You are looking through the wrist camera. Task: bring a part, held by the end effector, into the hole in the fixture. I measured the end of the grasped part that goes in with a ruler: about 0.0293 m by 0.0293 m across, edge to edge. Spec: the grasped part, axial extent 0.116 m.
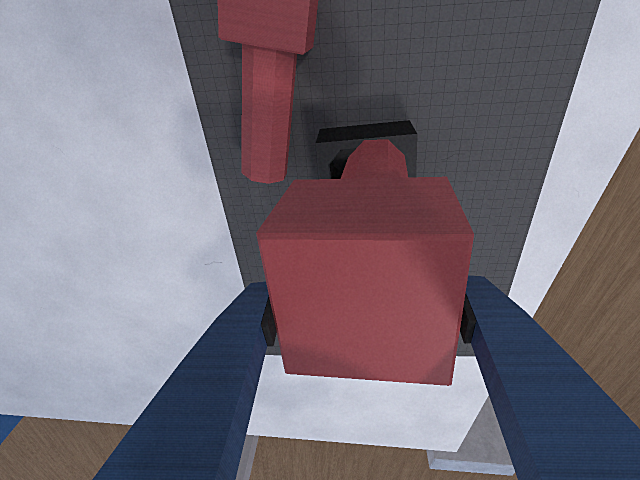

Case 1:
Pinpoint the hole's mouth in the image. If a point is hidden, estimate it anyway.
[352, 171]
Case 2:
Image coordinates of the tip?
[376, 166]
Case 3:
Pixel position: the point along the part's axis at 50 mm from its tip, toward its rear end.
[372, 204]
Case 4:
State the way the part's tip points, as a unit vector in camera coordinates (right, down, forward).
[0.14, -0.48, 0.87]
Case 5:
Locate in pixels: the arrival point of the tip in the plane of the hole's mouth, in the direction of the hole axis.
[372, 145]
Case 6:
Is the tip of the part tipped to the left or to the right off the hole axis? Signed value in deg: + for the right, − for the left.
5
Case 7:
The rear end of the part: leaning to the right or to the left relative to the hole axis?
Left
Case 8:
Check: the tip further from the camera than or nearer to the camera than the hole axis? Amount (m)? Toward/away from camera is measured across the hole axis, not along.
Nearer, 0.0162 m
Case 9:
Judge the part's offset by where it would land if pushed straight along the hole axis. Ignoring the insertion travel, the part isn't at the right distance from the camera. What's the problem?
It's too close to the camera.
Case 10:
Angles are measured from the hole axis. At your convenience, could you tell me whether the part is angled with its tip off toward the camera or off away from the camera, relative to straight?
Away
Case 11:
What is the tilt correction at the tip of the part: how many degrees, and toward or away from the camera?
4° toward the camera
